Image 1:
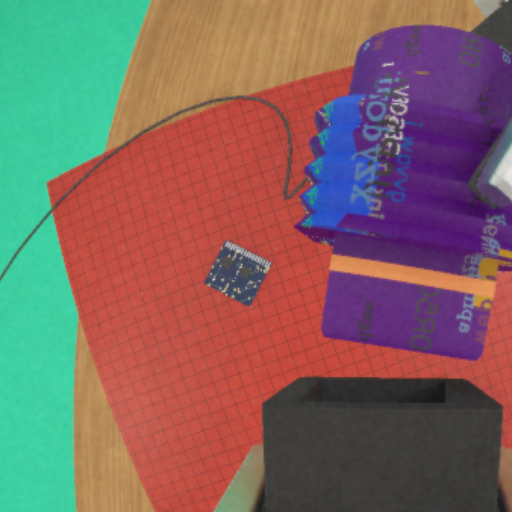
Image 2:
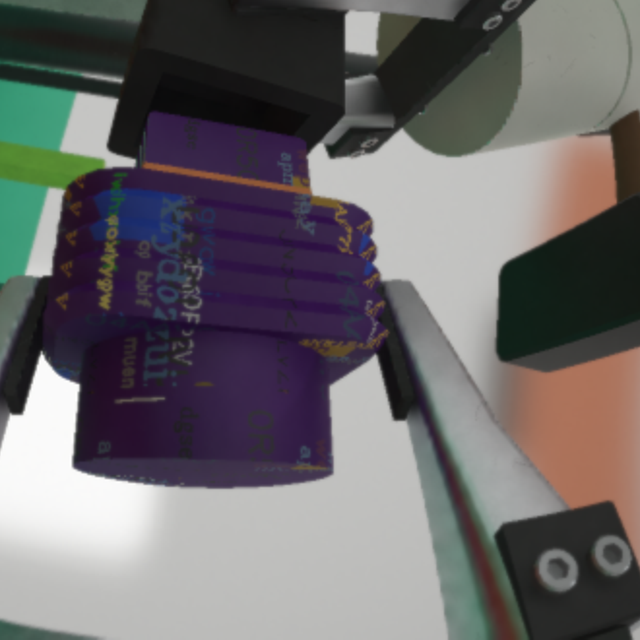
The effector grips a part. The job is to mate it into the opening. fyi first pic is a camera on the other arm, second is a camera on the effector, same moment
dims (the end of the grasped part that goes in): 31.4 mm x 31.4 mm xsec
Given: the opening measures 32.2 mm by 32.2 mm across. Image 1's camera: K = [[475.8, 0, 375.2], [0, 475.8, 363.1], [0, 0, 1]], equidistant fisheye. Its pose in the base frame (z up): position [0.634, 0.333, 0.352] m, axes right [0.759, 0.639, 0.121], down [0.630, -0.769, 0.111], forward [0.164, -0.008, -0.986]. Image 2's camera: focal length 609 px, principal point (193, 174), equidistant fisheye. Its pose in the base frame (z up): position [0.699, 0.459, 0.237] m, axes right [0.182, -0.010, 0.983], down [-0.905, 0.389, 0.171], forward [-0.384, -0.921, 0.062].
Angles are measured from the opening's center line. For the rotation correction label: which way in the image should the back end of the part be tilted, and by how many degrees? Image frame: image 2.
Left, 6°
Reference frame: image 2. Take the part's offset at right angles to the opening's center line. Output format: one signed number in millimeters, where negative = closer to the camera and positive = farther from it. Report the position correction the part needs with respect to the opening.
3.0
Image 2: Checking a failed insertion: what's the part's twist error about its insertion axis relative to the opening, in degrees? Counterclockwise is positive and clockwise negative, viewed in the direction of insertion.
3°
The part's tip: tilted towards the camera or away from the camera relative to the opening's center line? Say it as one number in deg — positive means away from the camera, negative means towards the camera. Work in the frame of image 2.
7
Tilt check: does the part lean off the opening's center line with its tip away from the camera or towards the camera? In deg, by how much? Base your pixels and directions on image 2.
Away, 7°
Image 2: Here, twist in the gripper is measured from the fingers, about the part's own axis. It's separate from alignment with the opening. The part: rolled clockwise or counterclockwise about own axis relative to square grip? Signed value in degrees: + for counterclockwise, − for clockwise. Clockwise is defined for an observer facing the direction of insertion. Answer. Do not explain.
-15
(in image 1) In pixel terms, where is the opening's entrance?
(382, 389)
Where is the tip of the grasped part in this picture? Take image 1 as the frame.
(396, 339)
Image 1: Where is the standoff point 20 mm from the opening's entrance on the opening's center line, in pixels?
(383, 299)
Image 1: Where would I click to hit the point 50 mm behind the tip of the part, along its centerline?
(431, 122)
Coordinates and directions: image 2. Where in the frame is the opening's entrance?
(215, 131)
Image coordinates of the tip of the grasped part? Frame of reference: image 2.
(208, 168)
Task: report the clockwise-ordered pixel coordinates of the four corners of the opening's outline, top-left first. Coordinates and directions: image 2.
(163, 71), (310, 115), (256, 179), (133, 146)
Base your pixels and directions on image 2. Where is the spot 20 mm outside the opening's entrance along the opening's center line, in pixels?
(203, 211)
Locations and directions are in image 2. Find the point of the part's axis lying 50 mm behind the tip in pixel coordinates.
(205, 402)
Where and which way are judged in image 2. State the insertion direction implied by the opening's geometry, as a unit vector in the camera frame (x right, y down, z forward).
[0.14, -0.87, 0.47]
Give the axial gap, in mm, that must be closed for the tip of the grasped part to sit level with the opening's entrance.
11.2 mm
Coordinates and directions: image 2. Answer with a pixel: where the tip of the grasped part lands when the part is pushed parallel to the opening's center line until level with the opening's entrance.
(215, 124)
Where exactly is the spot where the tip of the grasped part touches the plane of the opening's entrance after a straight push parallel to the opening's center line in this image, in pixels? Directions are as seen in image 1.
(395, 389)
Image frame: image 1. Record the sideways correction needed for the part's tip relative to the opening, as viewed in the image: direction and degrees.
Right, 9°
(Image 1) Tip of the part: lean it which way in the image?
Right
